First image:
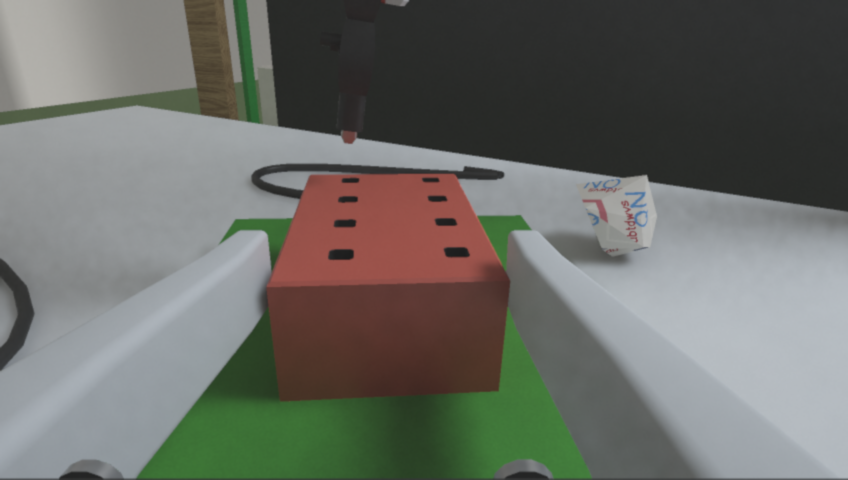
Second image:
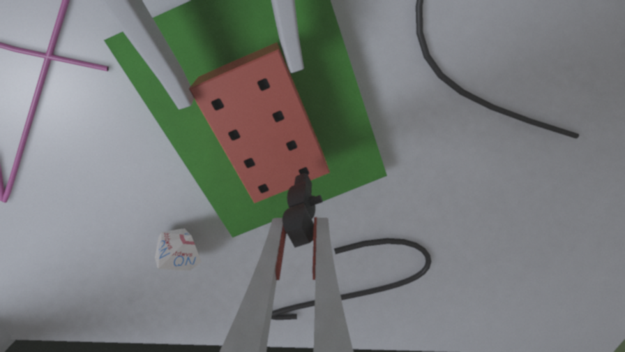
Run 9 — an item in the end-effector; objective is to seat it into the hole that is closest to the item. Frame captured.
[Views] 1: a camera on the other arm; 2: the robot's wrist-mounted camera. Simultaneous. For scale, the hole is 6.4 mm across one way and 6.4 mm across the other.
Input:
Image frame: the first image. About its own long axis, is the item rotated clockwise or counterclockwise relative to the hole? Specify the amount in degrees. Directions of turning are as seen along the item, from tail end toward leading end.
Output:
Can't tell exactly from this view: probably between 4° clockwise and 27° counterclockwise. I'd look again from closer, or from another side.
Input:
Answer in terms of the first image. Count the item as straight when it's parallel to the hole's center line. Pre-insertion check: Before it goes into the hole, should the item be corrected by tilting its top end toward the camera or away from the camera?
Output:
Its top end should be tilted 3° away from the camera.
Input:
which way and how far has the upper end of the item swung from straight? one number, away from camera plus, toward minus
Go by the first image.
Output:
-3°
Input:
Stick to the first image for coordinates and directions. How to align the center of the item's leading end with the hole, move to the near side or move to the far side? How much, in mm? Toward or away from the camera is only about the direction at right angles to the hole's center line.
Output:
far side, 4 mm
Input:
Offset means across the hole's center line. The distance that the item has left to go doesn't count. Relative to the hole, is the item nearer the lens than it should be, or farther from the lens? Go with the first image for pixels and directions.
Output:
Nearer
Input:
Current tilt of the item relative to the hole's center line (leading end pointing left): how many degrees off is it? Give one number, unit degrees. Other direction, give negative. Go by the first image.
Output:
8
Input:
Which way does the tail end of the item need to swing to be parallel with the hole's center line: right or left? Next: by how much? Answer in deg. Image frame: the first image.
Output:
left, 8°
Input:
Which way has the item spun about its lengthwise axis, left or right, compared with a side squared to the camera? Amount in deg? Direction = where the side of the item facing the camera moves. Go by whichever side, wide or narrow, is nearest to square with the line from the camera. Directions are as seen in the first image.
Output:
Unclear from this view: probably between 10° left and 20° right. I'd look again from closer, or from another side.
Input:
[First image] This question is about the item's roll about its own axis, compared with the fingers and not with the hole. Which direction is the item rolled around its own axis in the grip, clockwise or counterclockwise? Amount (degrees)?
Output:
Hard to tell from this view: probably between 16° counterclockwise and 46° counterclockwise. A closer look or another angle would help.
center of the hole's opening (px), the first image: (350, 180)
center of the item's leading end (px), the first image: (348, 142)
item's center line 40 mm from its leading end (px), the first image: (359, 24)
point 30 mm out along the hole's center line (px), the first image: (347, 100)
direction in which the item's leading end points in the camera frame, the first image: [-0.16, 0.88, 0.44]
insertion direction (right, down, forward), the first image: [-0.02, 0.91, 0.41]
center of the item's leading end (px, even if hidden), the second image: (303, 177)
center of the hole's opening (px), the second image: (303, 172)
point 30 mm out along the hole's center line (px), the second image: (308, 193)
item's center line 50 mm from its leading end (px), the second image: (299, 222)
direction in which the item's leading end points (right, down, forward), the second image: [0.02, -0.46, 0.89]
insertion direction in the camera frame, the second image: [-0.12, -0.46, 0.88]
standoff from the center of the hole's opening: 16 mm
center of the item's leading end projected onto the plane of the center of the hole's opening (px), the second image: (301, 166)
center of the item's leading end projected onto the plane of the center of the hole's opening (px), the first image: (349, 183)
